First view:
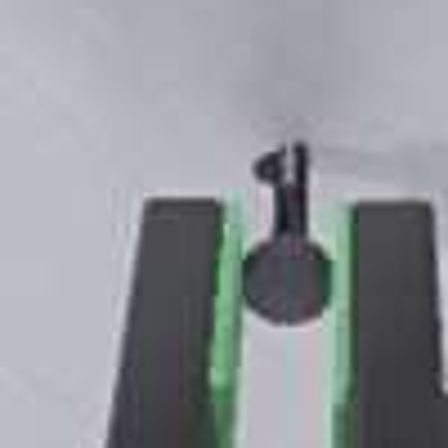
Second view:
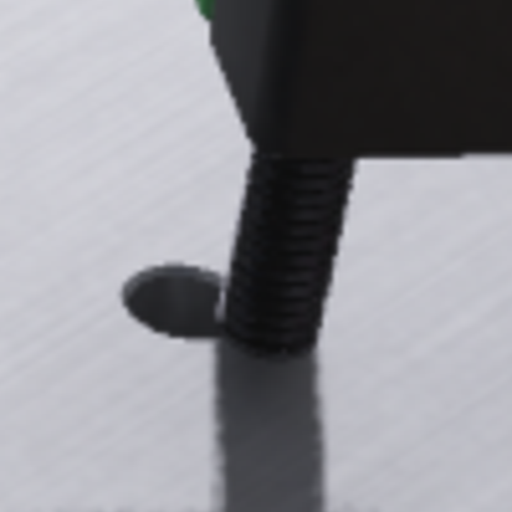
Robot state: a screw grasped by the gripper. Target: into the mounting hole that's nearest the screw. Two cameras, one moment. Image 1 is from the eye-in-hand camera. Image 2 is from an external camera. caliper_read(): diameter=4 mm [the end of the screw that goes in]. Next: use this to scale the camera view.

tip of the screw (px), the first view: [293, 153]
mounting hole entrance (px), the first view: [272, 170]
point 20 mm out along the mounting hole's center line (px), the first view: [264, 289]
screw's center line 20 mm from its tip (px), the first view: [288, 266]
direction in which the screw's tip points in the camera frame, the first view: [-0.01, -0.52, 0.86]
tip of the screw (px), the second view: [266, 332]
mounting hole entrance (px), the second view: [186, 302]
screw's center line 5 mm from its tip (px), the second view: [290, 223]
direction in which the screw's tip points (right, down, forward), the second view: [-0.12, 0.85, 0.51]
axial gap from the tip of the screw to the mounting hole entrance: 0.2 mm
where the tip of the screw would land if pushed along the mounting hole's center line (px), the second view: [265, 337]
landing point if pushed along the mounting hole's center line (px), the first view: [293, 152]
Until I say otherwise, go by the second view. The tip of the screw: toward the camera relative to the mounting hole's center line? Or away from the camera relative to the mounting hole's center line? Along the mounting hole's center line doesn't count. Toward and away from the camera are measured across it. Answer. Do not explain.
toward
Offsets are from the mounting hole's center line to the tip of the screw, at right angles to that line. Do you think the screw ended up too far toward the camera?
Yes
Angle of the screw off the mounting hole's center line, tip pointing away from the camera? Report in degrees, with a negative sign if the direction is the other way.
0
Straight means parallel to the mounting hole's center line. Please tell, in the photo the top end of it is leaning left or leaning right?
right
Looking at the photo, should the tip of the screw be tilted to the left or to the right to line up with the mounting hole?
To the right.
